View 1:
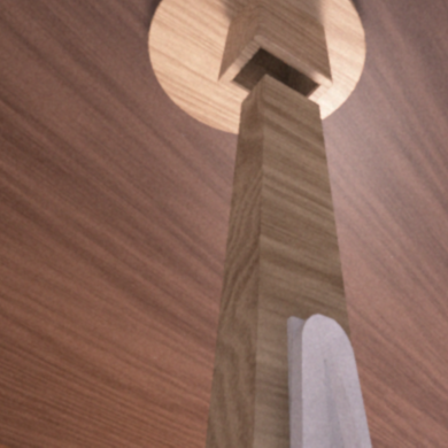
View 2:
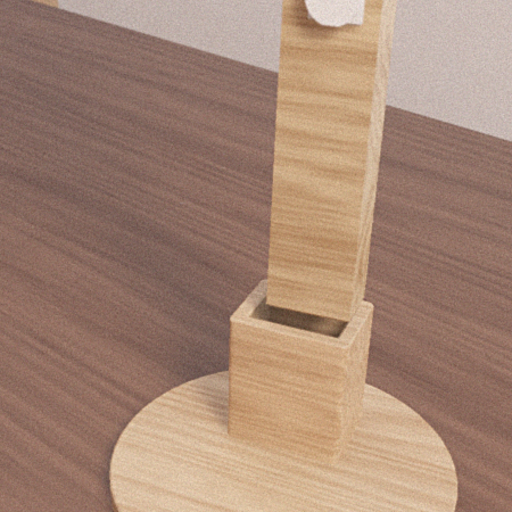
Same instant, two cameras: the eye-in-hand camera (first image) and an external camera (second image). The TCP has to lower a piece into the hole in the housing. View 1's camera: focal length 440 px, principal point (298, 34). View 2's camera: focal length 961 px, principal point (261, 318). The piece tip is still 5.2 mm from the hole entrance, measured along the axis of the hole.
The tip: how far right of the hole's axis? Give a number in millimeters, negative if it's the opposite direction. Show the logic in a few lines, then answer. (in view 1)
Tip at (280, 102), hole at (275, 83)
Gap along the axis ≈ 5.2 mm
Pushed straight in, it lands at (280, 93)
Its miss has a component of 5.4 px right
Scale that way ≈ 2.64 px/mm
Offset = 5.4 / 2.64 = 2.0 mm
=> +2.0

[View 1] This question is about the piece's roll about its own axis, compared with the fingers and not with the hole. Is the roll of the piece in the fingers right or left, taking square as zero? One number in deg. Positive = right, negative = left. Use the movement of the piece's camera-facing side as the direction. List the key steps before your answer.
Across its tip, its midline runs from (255, 88) to (304, 115)
Square in the fingers, that would run from (255, 88) to (304, 115)
So it's rolled about 0°
=> 0

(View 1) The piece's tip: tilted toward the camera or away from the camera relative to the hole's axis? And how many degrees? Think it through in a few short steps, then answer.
If it were straight, the piece would be seen about 40° from end-on
It's seen about 39° from end-on
Its rear end leans 40 - 39 = 1° toward the camera, so its tip points away from the camera
=> Away, 1°

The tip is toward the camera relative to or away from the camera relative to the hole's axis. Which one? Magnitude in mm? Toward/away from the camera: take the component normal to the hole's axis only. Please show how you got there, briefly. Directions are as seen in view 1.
View 1: tip at (280, 102), hole at (275, 83)
View 2: tip at (315, 302), hole at (302, 311)
Let g be the gap along the axis, d the offset away from view 1's camera, and s the offset to the right in view 1
s ≈ 2.0 mm
In view 1 it looks 6.9 mm out along the axis: 0.61 g + 0.79 d - 0.01 s = 6.9
In view 2 it looks 2.6 mm out along the axis: 0.86 g - 0.48 d + 0.16 s = 2.6
Solving: g = 5.3 mm, d = 4.7 mm
=> Away, 4.7 mm

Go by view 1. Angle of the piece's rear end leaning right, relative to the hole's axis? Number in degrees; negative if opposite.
+1

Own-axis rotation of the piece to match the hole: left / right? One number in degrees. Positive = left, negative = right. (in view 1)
-2

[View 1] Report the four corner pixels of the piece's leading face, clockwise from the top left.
(266, 75), (315, 103), (293, 126), (244, 100)

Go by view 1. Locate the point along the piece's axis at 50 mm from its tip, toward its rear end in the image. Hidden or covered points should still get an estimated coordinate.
(282, 217)

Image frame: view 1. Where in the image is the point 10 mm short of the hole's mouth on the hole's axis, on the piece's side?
(275, 100)

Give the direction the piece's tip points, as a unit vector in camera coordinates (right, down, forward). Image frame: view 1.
[-0.05, -0.50, 0.86]

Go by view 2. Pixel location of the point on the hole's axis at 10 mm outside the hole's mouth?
(304, 281)

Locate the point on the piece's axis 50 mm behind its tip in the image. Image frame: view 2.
(329, 135)

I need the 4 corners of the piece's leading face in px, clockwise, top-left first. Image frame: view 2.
(286, 284), (359, 300), (346, 322), (270, 305)

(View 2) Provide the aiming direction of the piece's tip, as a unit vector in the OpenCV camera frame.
[-0.04, 0.86, 0.50]

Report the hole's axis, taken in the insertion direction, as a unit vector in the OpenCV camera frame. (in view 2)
[-0.03, 0.85, 0.52]

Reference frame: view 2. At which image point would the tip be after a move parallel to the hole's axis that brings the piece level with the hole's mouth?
(314, 318)

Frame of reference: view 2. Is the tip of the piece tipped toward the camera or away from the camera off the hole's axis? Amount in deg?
Toward, 1°

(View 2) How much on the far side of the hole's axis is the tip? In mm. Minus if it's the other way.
-3.8
